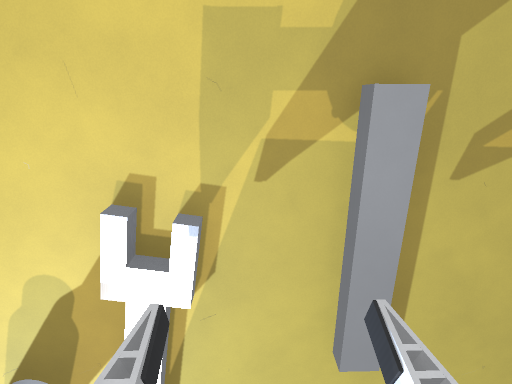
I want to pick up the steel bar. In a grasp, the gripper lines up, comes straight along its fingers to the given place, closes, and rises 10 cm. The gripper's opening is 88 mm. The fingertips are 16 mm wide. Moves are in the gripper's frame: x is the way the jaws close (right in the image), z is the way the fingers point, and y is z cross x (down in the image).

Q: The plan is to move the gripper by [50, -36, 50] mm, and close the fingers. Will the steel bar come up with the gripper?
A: Yes
